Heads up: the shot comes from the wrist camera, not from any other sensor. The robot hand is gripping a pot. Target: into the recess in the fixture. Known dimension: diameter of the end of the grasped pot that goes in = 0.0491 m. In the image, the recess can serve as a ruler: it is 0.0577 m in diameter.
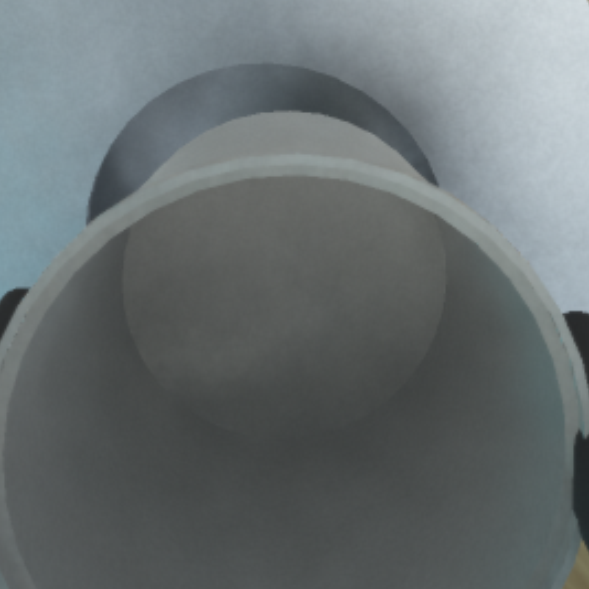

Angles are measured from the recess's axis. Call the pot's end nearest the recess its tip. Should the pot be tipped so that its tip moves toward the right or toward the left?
Its tip should move toward the right.
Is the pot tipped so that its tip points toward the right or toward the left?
Its tip points toward the left.
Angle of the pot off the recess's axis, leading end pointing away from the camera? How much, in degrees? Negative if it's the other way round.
+7
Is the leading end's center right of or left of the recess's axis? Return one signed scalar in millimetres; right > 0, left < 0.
+4.3
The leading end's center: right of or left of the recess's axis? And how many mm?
Right, 4.3 mm
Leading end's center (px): [285, 277]
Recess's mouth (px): [266, 241]
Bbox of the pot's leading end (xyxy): [117, 112, 451, 440]
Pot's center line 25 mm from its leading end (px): [286, 339]
